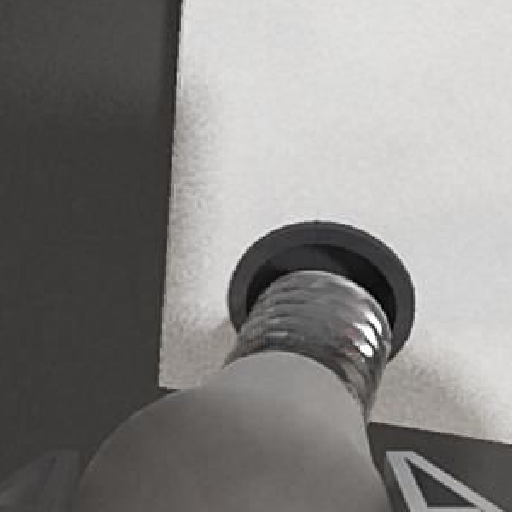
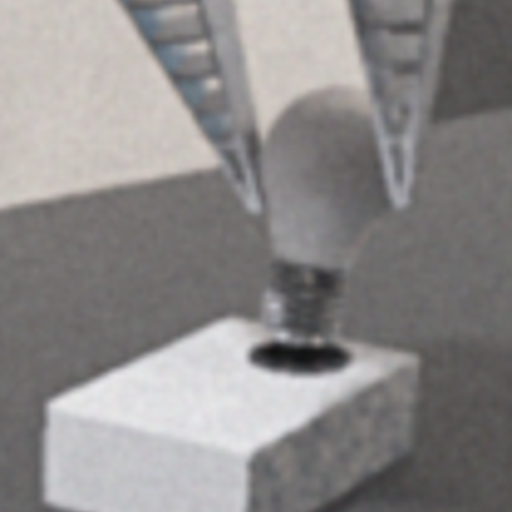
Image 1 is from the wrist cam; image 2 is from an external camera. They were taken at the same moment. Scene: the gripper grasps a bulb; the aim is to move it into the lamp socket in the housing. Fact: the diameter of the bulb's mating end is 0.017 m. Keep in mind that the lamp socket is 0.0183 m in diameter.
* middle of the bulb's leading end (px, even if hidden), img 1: [321, 328]
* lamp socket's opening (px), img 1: [320, 308]
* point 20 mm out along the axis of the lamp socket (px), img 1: [304, 413]
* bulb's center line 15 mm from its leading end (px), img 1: [288, 407]
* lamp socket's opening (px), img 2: [299, 353]
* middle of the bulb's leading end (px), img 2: [297, 330]
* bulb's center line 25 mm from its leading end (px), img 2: [322, 215]
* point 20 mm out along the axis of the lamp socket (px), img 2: [306, 260]
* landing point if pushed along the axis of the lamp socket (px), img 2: [296, 353]
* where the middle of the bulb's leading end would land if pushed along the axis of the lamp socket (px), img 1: [325, 304]
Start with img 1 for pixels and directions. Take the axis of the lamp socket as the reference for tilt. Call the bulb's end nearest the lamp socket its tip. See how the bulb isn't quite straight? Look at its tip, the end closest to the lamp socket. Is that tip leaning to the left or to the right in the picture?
Right
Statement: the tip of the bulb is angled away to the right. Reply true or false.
true
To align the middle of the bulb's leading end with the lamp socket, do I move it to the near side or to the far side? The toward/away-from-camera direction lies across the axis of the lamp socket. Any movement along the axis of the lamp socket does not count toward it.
far side
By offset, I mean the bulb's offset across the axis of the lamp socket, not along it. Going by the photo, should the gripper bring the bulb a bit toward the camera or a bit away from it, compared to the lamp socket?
A bit away from the camera, 0.7 mm.
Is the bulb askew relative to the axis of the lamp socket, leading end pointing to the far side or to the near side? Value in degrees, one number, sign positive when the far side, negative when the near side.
-1
